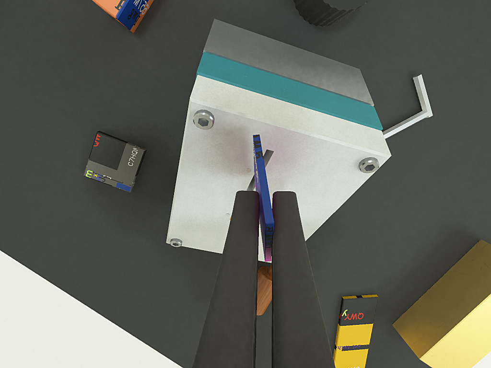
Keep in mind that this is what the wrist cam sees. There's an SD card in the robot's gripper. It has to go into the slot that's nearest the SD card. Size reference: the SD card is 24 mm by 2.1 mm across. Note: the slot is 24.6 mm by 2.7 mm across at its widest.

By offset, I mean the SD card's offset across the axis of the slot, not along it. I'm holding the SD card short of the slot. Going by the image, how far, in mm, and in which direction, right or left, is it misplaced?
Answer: 1.0 mm, left
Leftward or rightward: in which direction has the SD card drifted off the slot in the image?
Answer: Leftward
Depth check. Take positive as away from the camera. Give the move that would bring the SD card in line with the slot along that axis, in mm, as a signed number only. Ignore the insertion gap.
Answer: +10.0
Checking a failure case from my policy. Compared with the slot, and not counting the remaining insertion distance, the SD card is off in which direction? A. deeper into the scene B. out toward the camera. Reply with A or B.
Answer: B
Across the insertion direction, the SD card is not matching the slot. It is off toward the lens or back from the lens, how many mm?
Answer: Toward the lens, 10.0 mm.
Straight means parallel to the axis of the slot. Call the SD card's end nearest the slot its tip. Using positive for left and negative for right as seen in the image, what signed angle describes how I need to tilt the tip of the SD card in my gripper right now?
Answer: -8.1°
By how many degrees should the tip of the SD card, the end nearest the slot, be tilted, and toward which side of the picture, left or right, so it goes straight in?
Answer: 8.1° to the right
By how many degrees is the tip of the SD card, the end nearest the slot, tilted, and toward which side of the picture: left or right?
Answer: 8.1° to the left
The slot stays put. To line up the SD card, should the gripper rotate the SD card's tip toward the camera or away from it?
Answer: Rotate the tip 2.0° away from the camera.
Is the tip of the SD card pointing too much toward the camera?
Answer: Yes
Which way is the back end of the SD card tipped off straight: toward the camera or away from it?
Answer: The back end is tipped away from the camera.
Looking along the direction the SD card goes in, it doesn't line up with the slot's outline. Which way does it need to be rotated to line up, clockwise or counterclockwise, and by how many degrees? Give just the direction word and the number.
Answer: clockwise 19.5
